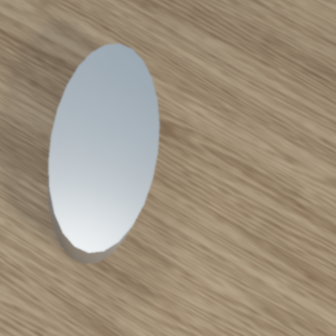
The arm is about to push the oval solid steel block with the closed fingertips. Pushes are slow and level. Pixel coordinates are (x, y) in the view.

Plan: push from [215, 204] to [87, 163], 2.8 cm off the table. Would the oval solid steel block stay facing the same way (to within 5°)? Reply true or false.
false
